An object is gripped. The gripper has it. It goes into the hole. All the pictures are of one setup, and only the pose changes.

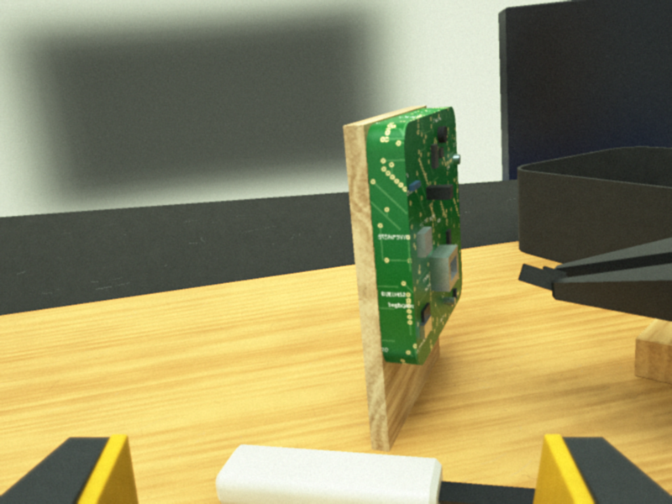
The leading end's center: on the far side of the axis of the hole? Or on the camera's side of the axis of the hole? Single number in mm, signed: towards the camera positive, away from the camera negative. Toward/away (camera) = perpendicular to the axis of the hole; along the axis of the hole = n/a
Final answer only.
-2.0

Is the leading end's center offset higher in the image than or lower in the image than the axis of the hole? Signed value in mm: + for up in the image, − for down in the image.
-0.9

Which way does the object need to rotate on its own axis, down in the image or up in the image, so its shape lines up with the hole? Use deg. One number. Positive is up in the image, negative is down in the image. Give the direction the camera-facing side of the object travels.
-19

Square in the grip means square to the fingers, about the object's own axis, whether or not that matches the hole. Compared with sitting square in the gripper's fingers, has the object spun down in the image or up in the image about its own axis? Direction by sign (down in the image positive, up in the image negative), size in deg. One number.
-19
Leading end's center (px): (520, 271)
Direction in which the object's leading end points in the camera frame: [-0.92, -0.30, 0.26]
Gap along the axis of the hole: 25.0 mm

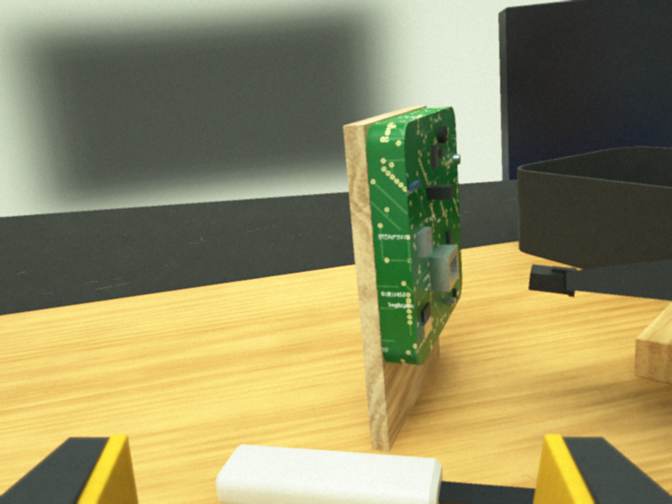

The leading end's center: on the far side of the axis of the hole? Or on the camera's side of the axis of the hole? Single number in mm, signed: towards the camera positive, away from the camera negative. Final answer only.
-0.8

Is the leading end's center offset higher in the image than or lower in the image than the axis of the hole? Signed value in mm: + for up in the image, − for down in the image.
-2.7

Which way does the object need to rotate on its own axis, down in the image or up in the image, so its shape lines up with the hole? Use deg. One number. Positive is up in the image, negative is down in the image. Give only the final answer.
-1

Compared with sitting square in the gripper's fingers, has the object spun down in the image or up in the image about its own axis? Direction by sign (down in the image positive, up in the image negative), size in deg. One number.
18
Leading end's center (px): (530, 276)
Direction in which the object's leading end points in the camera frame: [-0.94, -0.11, 0.32]
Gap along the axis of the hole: 28.6 mm

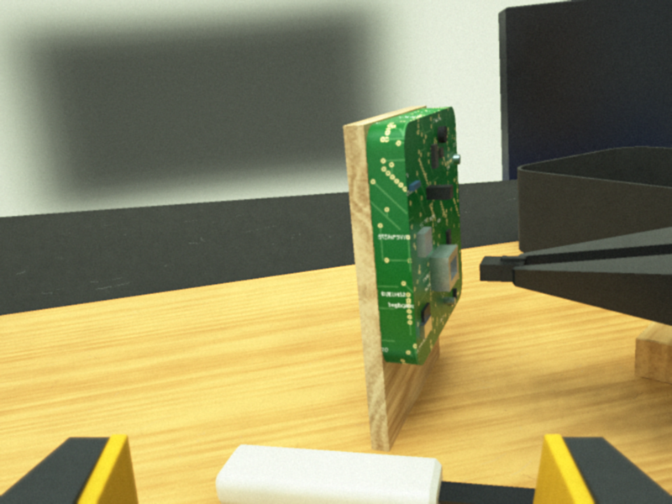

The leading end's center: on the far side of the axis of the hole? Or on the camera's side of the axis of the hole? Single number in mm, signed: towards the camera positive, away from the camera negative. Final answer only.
0.0

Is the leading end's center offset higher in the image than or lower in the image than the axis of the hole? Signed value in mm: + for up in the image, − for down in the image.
0.0

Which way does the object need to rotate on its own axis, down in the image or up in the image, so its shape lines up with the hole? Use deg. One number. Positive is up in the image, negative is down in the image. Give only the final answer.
0

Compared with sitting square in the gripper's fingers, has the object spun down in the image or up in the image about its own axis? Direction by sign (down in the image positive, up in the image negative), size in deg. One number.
0
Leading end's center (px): (481, 268)
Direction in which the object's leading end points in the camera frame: [-0.93, -0.01, 0.37]
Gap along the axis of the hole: 10.8 mm

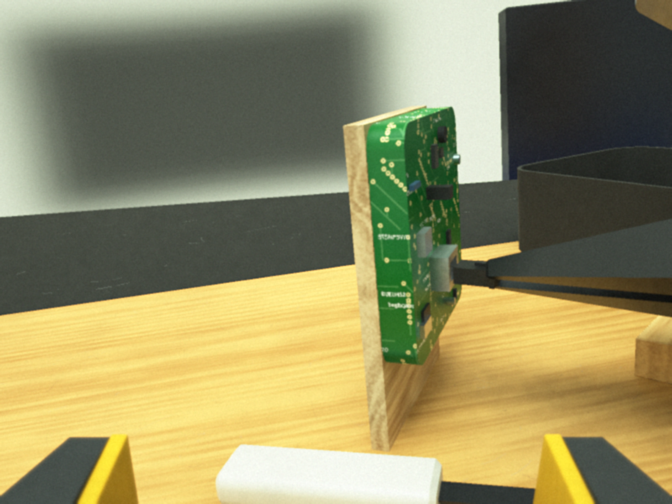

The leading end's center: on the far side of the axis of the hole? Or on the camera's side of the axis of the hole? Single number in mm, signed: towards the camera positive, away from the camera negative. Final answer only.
-1.2

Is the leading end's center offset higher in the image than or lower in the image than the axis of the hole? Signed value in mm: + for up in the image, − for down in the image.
-1.4

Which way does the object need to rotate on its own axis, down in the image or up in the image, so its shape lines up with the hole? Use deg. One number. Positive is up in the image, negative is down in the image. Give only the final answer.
0

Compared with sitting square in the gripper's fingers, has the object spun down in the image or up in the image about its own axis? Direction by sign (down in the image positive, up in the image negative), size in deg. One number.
31
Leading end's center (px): (457, 271)
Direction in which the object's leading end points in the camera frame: [-0.90, -0.08, 0.44]
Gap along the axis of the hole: 1.0 mm

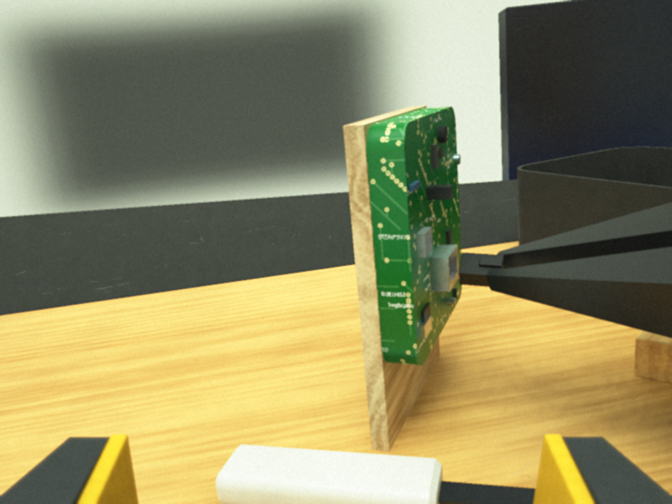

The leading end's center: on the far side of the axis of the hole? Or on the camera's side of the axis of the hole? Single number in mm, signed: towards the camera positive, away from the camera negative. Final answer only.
-3.9

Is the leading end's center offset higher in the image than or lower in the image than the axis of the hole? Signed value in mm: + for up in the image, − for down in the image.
-0.1

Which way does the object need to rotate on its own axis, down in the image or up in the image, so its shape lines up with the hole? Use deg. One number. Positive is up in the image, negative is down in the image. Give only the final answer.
28

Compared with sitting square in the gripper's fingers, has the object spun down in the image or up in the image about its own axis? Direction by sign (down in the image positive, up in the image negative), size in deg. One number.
18
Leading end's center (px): (460, 268)
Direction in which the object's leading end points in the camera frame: [-0.96, -0.07, 0.27]
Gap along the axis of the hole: 1.8 mm

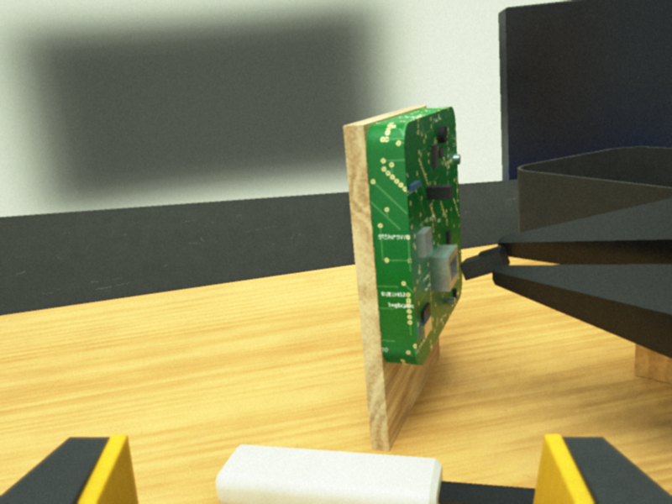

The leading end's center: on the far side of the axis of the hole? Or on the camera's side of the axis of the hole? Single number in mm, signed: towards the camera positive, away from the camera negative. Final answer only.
-2.5

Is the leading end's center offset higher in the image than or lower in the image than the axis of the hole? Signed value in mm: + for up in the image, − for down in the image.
-0.6

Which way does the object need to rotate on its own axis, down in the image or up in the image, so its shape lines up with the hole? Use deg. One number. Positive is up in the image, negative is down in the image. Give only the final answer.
-5

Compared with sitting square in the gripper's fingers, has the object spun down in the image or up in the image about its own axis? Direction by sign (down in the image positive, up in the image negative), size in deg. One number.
-26
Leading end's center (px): (465, 269)
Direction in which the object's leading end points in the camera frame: [-0.85, 0.30, 0.43]
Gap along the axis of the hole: 4.0 mm

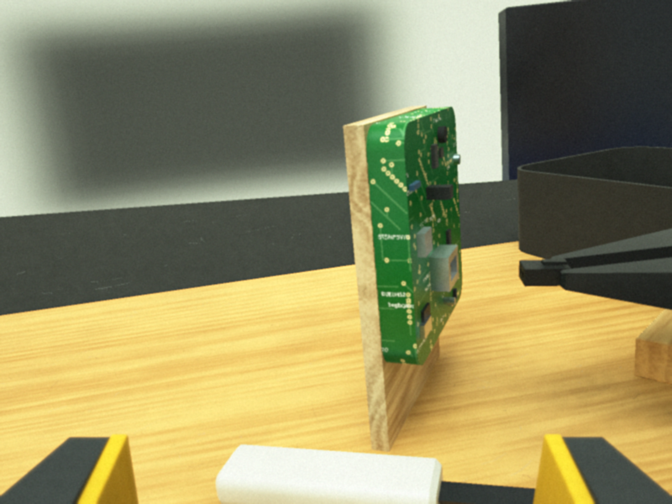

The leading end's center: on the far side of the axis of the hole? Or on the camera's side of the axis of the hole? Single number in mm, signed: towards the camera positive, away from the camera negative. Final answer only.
1.4

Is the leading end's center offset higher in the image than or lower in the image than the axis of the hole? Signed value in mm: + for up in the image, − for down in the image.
-1.5

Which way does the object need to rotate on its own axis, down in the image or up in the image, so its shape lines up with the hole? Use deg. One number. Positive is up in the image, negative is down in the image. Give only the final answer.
0

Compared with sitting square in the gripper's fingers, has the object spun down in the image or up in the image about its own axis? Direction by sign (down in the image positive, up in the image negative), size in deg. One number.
0
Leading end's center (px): (521, 273)
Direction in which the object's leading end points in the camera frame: [-1.00, 0.02, 0.10]
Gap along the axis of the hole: 25.7 mm

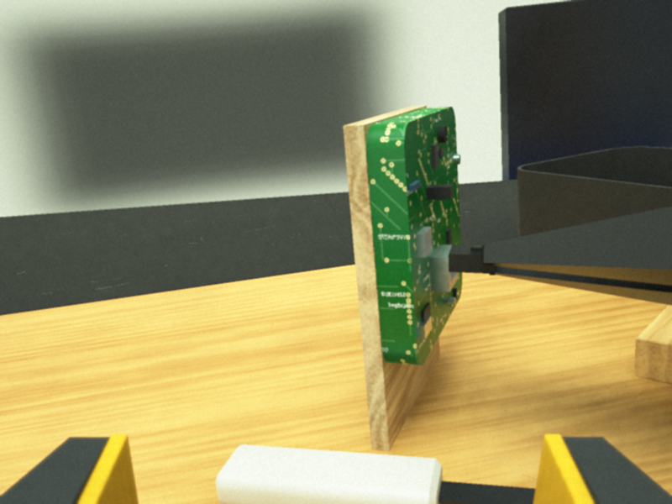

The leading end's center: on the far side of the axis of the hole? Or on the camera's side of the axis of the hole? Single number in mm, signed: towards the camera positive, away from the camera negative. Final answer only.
19.9

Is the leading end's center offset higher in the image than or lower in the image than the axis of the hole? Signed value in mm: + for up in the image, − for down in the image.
3.6

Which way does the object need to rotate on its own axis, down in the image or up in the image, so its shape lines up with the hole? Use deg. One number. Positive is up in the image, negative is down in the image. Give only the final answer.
2

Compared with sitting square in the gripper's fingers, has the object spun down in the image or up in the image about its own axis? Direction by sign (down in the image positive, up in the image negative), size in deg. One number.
30
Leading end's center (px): (450, 257)
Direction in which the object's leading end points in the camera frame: [-0.96, -0.04, 0.28]
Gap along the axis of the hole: 2.6 mm
